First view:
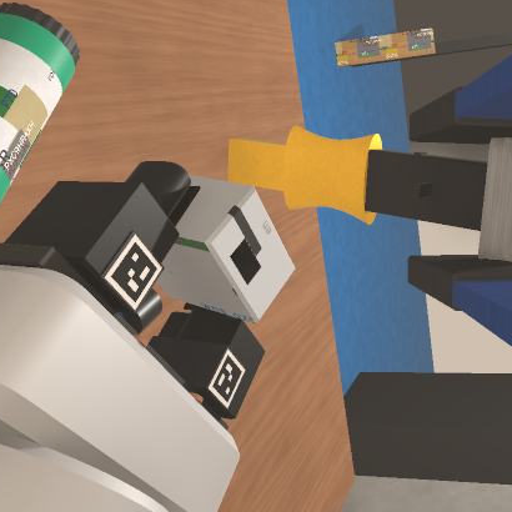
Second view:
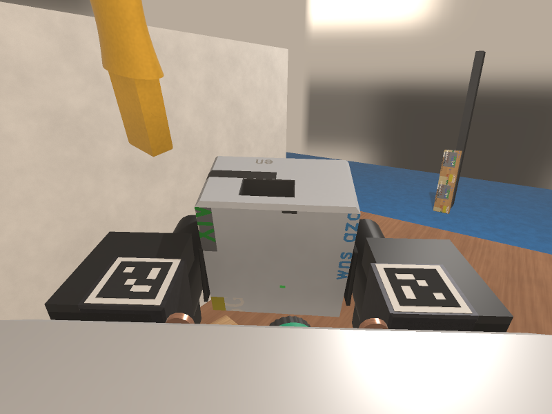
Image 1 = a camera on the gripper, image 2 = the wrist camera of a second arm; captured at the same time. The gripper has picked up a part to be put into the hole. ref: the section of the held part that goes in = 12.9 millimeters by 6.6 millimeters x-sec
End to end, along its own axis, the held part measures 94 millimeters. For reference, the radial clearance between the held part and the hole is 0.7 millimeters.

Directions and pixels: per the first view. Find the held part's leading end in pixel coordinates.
(235, 159)
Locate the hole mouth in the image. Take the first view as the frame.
(246, 262)
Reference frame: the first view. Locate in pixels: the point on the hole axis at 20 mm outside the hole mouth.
(294, 273)
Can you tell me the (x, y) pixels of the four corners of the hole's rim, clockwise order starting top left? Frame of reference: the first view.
(244, 238), (260, 267), (247, 284), (230, 256)
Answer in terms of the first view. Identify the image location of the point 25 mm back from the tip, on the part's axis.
(303, 169)
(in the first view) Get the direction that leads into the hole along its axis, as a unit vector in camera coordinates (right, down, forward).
[-0.88, -0.15, 0.45]
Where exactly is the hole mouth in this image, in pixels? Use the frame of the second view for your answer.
(267, 187)
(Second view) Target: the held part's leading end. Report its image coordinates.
(151, 146)
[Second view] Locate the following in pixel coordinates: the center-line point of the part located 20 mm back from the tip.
(133, 76)
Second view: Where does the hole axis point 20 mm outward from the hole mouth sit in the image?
(266, 116)
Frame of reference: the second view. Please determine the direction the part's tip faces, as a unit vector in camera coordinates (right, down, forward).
[0.00, 0.80, 0.60]
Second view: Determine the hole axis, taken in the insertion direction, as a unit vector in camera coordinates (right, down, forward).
[0.00, 0.80, 0.60]
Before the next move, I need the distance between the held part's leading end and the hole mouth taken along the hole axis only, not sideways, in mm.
5.2
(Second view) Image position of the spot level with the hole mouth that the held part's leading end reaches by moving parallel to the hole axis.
(154, 162)
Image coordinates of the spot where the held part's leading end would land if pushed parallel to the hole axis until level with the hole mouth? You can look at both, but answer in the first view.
(222, 157)
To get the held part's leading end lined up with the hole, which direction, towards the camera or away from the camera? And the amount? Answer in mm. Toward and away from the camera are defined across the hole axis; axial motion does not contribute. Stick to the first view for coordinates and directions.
20.7 mm away
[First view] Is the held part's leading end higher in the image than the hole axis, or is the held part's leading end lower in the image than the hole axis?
higher
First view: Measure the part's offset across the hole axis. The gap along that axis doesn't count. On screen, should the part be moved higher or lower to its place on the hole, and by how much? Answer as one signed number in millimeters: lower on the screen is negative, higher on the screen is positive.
-31.0 mm
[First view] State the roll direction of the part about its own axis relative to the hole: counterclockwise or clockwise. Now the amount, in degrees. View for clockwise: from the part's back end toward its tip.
37° clockwise
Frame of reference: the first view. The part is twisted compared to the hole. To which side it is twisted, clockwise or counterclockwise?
Clockwise
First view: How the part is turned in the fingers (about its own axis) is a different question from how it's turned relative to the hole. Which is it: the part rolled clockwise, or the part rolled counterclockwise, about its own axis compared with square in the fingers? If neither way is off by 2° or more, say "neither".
counterclockwise
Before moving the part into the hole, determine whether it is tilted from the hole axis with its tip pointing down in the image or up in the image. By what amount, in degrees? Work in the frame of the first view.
0°
